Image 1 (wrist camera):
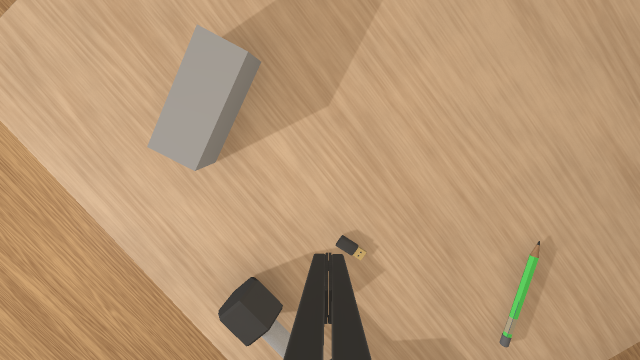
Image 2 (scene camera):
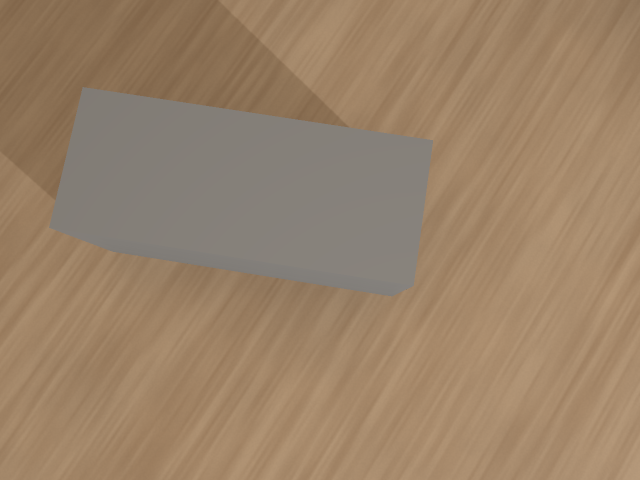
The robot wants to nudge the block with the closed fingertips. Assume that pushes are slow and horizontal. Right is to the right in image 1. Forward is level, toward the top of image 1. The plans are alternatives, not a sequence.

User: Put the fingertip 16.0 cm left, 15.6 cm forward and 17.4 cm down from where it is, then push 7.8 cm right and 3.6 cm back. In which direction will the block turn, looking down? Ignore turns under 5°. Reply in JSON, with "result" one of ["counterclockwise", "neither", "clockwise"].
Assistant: {"result": "clockwise"}

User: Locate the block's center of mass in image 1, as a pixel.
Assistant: (207, 102)

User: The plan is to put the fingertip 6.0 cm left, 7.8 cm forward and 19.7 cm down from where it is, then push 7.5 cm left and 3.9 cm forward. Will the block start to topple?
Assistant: No.

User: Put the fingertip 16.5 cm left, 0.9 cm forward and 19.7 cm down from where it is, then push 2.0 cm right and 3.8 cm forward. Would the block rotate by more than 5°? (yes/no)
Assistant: no

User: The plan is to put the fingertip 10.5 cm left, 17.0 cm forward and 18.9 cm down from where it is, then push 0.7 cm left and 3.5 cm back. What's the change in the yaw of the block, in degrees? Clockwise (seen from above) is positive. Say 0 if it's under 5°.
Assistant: 0

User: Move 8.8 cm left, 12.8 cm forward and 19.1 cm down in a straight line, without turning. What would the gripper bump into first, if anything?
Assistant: The block

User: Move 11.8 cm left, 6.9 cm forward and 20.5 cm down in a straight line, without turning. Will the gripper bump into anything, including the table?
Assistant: Yes

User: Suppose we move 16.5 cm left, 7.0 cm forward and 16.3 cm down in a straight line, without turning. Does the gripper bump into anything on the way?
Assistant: Yes

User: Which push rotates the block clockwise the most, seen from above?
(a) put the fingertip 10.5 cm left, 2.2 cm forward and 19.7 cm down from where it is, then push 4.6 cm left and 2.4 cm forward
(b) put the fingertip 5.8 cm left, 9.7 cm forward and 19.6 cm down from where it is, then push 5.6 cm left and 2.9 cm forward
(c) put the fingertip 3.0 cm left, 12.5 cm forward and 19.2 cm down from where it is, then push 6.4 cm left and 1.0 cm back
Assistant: (a)
